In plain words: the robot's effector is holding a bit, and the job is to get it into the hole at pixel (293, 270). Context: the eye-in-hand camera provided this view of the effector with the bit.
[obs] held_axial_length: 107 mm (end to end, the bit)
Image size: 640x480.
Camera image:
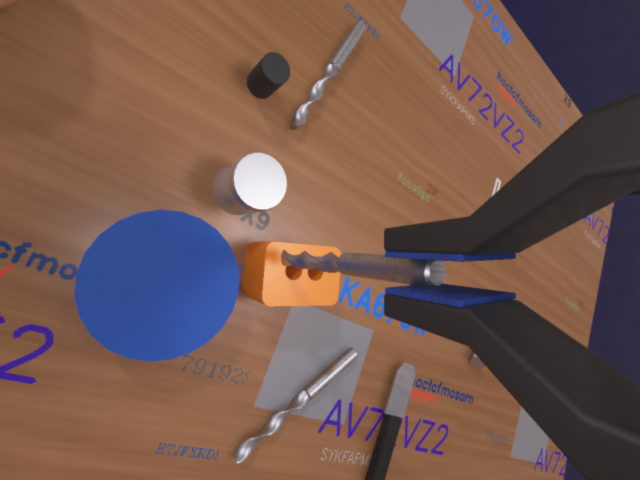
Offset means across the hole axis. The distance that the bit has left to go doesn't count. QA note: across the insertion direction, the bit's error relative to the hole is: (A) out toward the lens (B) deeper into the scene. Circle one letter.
A

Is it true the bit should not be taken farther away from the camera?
No

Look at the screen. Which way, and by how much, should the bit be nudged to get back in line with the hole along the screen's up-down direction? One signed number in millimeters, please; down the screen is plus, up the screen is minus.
+6.7 mm

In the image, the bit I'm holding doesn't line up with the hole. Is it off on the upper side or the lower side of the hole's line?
upper

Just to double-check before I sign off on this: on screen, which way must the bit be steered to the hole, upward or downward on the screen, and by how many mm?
Downward, 6.7 mm
